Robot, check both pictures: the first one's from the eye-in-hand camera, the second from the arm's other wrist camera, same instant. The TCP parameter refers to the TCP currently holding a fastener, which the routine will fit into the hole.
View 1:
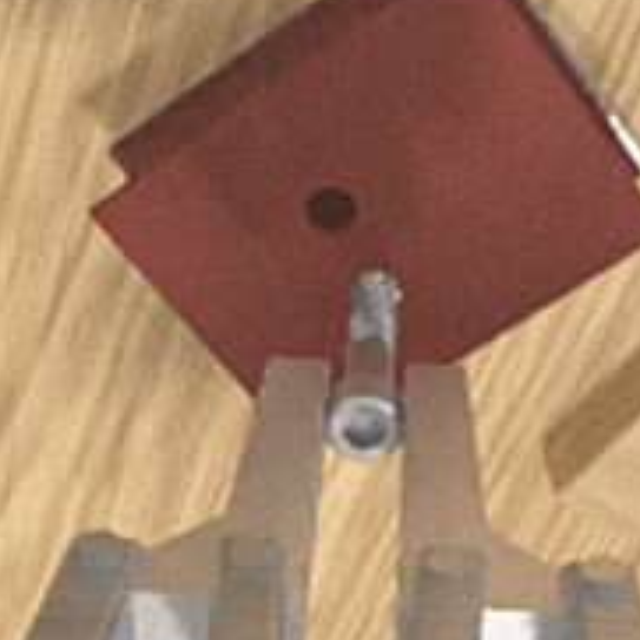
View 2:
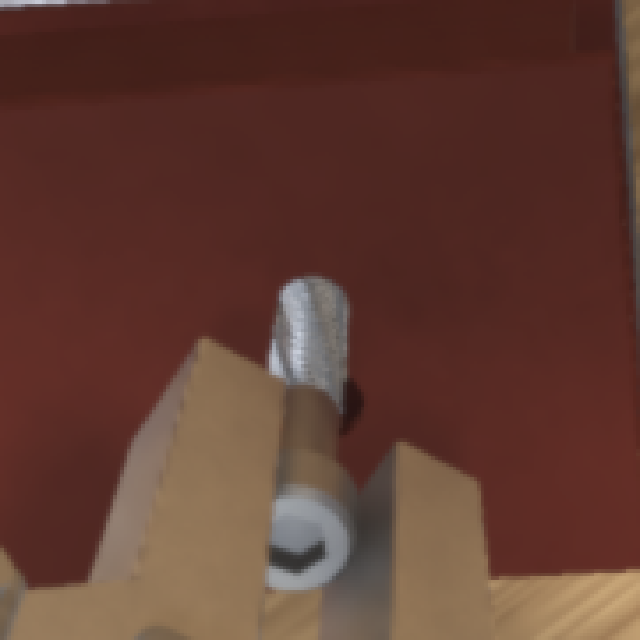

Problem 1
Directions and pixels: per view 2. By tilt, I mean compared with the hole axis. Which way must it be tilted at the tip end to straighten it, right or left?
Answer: right

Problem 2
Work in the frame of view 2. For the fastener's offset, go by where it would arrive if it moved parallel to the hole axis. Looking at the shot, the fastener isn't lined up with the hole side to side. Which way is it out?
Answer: Left

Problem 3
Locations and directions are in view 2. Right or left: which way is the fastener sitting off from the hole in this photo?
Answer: left

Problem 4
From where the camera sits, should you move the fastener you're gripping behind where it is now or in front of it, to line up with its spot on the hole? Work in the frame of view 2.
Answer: Behind

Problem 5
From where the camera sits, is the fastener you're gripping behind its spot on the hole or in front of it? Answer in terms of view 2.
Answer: In front
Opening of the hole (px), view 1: [330, 211]
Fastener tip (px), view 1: [375, 290]
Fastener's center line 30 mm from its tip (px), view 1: [365, 408]
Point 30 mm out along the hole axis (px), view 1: [327, 316]
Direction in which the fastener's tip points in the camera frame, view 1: [0.02, -0.53, 0.85]
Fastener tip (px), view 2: [312, 306]
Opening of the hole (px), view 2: [323, 403]
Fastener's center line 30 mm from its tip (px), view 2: [295, 503]
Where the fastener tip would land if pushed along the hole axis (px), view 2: [317, 283]
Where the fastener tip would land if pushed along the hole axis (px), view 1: [375, 276]
